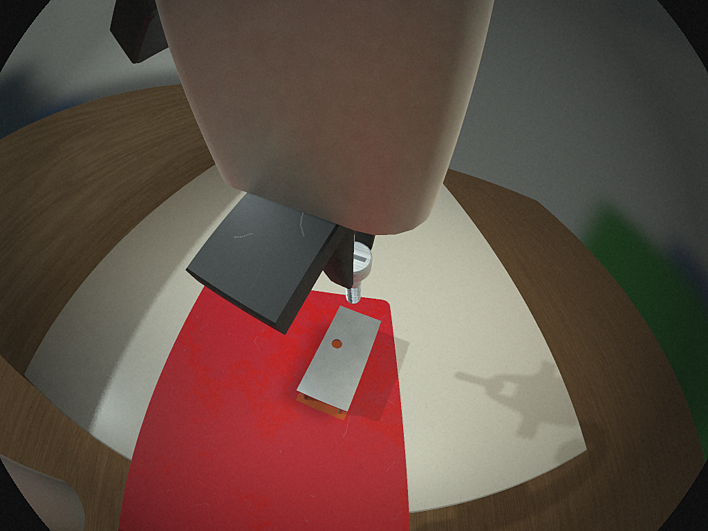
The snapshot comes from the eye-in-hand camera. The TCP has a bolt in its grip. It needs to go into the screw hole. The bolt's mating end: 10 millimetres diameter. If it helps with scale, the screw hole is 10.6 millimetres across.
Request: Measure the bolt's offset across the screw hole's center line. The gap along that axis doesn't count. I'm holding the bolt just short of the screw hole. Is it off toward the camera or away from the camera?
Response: It's off toward the camera.
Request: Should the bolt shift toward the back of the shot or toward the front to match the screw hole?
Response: Toward the back
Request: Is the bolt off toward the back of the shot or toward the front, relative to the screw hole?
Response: Toward the front
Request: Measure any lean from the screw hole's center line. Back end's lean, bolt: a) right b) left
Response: b
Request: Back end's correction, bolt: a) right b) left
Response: a
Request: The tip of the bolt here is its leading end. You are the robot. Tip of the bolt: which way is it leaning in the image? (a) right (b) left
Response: a
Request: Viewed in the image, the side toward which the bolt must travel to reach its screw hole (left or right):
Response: Left
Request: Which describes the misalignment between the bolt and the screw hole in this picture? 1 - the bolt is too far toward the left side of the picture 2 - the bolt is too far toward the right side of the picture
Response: 2
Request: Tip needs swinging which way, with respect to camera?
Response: Toward the camera.
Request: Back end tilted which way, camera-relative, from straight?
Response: Toward the camera.
